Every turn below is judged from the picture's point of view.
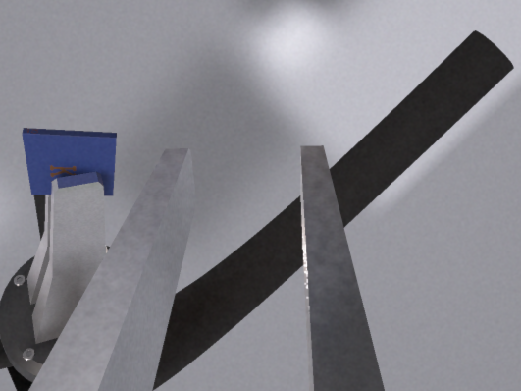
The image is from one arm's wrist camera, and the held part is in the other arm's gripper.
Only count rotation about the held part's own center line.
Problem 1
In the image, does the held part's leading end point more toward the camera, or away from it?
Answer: toward

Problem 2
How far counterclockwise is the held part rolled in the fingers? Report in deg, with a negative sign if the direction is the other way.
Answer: -14
